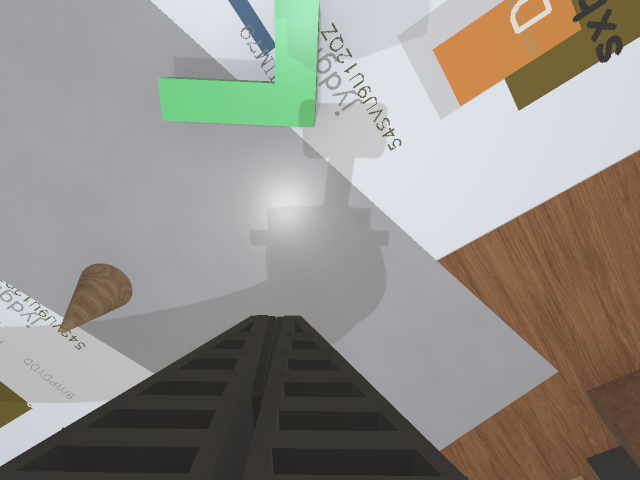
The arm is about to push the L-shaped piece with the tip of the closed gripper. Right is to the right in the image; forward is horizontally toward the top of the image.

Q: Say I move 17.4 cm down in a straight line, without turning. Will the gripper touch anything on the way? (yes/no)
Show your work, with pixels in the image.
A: Path of the gripper's tip: (277, 338) to (306, 174)
Height above the table: 18.3 cm to 0.9 cm
Nothing is in the way.
Answer: no
